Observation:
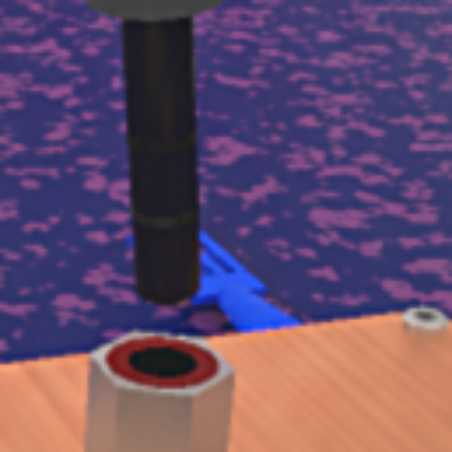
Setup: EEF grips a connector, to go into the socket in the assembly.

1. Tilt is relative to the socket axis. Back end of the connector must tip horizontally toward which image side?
Right
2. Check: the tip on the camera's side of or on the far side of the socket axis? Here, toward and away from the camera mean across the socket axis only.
camera's side
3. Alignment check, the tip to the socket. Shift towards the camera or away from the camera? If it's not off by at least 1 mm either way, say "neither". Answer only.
away
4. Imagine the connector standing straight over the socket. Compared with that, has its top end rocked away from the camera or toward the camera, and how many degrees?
Toward the camera, 7.5 degrees.
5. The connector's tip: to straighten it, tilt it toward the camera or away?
Toward, by 7.5°.
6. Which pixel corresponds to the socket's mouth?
(162, 362)
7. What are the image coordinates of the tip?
(168, 294)
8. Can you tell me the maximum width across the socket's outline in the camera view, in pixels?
71
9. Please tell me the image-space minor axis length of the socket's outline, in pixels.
31
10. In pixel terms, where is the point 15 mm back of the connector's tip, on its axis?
(162, 151)
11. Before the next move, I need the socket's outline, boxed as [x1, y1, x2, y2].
[127, 346, 197, 378]
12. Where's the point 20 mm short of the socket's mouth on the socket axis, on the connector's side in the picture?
(177, 169)
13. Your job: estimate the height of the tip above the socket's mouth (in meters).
0.0084
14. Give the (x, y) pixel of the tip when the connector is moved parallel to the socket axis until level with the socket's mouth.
(162, 374)
